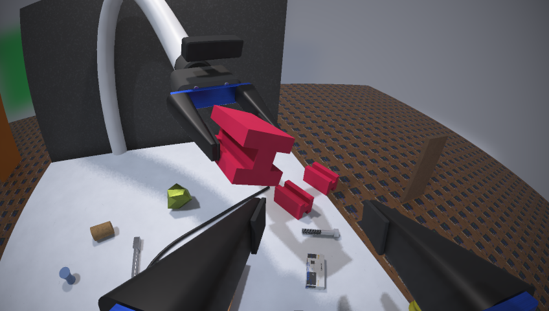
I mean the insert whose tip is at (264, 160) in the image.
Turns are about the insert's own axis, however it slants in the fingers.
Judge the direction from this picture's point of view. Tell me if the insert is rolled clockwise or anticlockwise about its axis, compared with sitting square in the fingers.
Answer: clockwise
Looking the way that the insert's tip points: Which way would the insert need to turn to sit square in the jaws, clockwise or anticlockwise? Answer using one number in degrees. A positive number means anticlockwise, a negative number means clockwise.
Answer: -20
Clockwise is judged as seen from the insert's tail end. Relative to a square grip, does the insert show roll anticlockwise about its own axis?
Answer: yes
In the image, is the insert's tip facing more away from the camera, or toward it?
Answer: toward
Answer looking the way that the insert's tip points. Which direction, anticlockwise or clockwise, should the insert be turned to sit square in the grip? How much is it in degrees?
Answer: 20° clockwise
